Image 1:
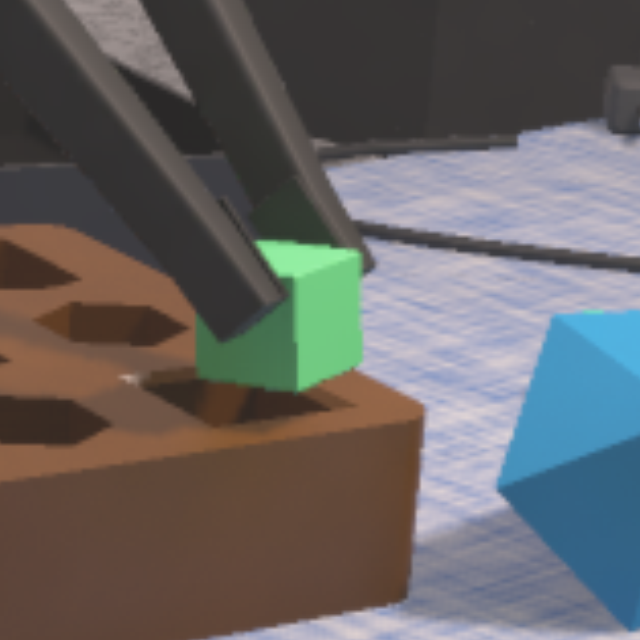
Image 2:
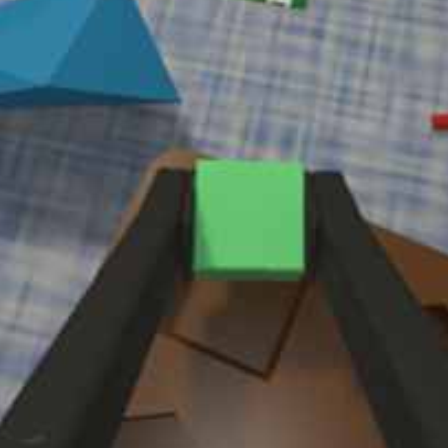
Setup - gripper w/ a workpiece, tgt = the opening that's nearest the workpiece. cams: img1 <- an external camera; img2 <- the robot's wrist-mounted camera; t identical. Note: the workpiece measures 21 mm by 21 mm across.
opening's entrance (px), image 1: (238,391)
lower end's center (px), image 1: (280,372)
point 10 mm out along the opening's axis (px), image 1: (242,337)
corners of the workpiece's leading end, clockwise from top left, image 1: (201,379), (264,353), (358,366), (296,392)
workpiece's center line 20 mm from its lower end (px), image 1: (277,261)
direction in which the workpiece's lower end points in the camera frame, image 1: [0.04, 0.95, 0.30]
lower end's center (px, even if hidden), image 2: (246,230)
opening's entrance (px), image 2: (230,285)
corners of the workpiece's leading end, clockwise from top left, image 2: (201,183), (293,185), (293,278), (198,276)
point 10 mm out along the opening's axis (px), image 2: (230,275)
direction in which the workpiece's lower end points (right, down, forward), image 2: [-0.01, 0.28, 0.96]
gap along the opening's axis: 6.7 mm
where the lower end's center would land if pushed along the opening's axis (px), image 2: (246,238)
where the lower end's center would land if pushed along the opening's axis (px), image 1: (277,408)
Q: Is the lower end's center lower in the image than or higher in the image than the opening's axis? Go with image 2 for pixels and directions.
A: higher
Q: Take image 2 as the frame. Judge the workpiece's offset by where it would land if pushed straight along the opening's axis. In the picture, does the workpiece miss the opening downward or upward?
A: It misses upward in the picture.
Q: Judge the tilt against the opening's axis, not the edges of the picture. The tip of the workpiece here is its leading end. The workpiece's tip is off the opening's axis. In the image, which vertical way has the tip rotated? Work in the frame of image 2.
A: Up
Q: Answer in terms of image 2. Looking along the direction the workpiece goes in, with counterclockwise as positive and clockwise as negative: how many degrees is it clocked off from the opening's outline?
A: 22°
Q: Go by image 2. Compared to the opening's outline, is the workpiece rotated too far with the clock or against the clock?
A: against
